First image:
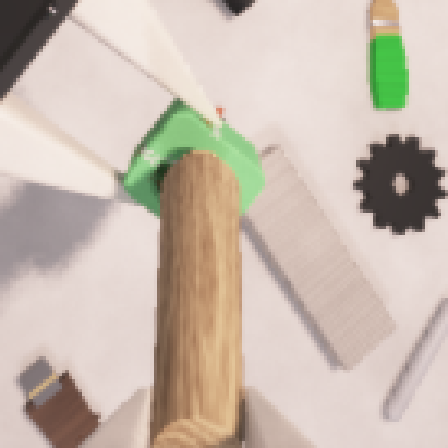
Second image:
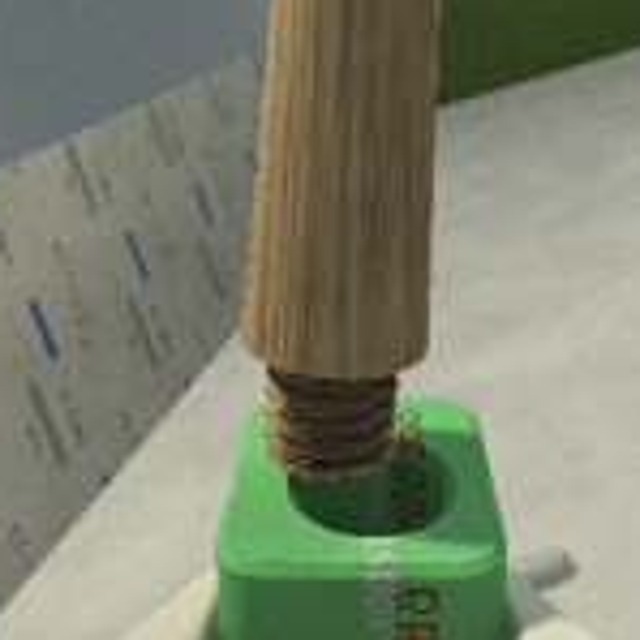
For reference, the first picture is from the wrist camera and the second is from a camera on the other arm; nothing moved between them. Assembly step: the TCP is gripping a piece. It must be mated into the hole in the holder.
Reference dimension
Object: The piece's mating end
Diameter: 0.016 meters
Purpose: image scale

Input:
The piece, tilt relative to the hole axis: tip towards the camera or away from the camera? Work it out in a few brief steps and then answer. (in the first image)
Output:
If it were straight, the piece would be seen about 16° from end-on
It's seen about 21° from end-on
Its back end leans 21 - 16 = 5° away from the camera, so its tip points towards the camera
=> Towards
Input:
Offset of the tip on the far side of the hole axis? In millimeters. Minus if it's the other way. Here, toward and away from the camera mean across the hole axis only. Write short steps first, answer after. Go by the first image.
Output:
The first image: tip at (200, 174), hole at (183, 179)
The second image: tip at (328, 448), hole at (372, 482)
Let g be the gap along the axis, d the offset away from the first image's camera, and s the offset to the right in the first image
s ≈ 5.1 mm
In the first image it looks -2.0 mm out along the axis: 0.29 g + 0.96 d - 0.04 s = -2.0
In the second image it looks 3.8 mm out along the axis: 0.84 g + 0.33 d + 0.43 s = 3.8
Solving: g = 3.0 mm, d = -2.8 mm
=> -2.8
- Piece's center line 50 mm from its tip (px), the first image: (199, 253)
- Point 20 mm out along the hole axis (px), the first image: (181, 201)
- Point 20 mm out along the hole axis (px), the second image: (372, 321)
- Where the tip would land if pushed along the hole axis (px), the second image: (328, 469)
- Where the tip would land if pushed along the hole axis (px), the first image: (200, 171)
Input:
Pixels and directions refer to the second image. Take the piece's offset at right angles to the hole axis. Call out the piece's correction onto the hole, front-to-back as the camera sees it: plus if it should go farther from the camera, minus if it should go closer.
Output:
-2.6 mm
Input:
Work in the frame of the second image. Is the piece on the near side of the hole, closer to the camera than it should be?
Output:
No
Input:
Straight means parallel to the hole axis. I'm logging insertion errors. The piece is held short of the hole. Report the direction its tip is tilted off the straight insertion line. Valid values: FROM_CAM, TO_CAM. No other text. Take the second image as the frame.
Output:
TO_CAM
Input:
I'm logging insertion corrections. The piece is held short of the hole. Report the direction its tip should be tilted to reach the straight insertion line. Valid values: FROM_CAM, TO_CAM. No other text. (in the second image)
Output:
FROM_CAM
